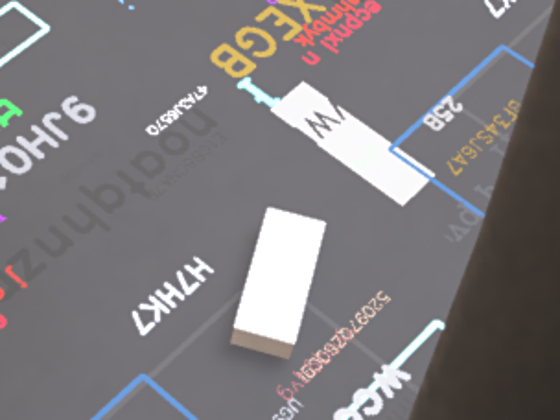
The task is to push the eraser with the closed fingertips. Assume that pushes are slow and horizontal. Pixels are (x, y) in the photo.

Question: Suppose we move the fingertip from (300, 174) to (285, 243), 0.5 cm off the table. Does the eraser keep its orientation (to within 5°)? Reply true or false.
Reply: true
